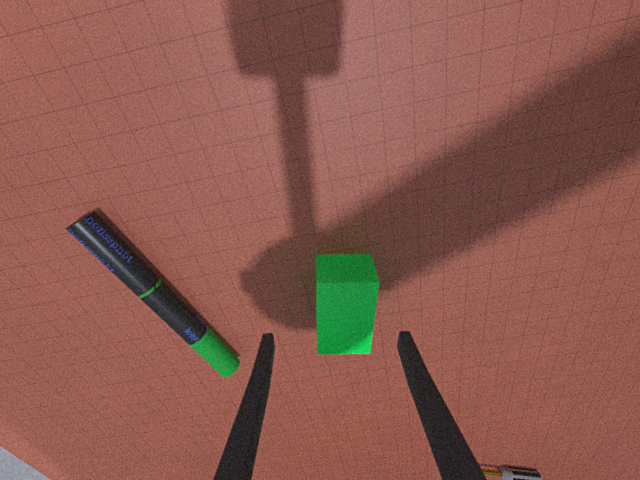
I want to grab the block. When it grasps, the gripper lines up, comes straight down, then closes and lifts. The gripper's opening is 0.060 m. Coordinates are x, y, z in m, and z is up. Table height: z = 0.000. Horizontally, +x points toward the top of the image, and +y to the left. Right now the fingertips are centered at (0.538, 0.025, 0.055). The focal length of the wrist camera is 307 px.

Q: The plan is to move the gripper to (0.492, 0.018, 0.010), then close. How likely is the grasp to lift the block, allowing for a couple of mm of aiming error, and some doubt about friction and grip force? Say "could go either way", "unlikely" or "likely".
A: likely

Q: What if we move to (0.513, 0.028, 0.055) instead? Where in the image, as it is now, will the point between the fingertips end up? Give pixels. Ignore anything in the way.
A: (329, 372)

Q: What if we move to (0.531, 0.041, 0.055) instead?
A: (303, 350)

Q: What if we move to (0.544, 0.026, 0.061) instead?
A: (335, 340)
